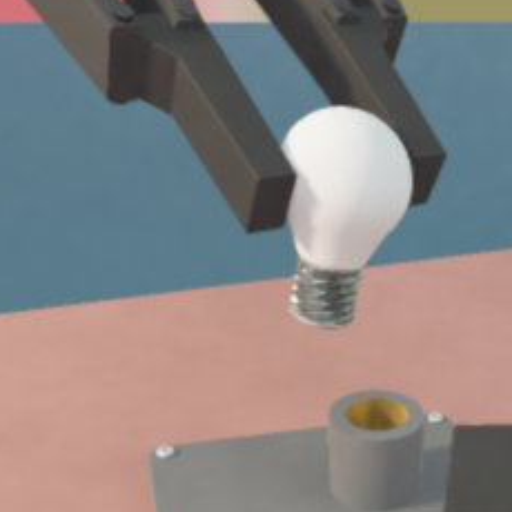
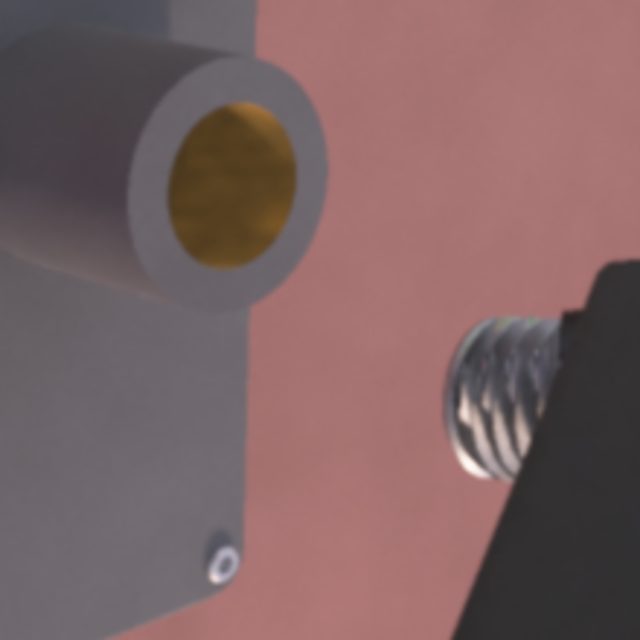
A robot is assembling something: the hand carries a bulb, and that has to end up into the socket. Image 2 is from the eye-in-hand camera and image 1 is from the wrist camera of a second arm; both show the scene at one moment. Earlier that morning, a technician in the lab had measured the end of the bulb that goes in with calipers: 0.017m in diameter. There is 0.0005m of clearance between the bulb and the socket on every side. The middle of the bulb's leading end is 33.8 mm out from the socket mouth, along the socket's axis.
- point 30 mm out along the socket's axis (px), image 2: x=457, y=242
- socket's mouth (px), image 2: x=235, y=186
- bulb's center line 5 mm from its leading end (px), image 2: x=530, y=400
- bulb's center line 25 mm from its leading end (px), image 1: x=336, y=225
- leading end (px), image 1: x=321, y=315
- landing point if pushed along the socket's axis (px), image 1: x=324, y=424

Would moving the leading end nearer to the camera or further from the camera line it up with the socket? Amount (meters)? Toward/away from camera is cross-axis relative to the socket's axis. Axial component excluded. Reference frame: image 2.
0.0071 m nearer

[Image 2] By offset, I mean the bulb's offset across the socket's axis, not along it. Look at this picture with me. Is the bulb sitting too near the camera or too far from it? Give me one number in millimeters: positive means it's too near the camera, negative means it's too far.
-7.1 mm
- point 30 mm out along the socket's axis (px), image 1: x=377, y=320
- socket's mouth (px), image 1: x=376, y=414
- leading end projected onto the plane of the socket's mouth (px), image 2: x=245, y=324

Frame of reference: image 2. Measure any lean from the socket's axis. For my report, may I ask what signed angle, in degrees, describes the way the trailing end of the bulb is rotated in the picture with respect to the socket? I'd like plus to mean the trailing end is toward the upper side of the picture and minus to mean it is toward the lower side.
+10°
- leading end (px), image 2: x=490, y=397
